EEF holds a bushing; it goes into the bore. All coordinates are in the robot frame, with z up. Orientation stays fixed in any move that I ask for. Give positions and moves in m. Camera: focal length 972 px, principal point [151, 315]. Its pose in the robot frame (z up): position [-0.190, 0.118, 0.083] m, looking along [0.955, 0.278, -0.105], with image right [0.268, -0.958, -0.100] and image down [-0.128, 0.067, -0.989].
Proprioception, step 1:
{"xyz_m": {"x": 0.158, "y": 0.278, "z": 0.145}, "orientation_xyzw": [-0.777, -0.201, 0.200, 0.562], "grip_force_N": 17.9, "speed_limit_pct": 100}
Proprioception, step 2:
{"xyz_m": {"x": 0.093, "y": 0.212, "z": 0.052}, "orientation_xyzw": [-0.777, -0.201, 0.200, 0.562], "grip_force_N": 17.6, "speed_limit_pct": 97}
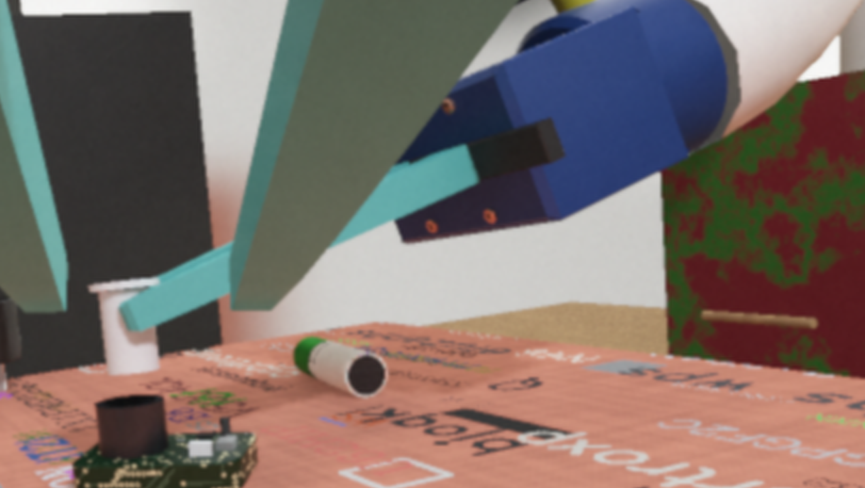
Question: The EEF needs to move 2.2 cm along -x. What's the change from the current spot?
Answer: {"x": -0.022, "y": 0.000, "z": 0.000}
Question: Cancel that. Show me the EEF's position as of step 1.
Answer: {"x": 0.158, "y": 0.278, "z": 0.145}
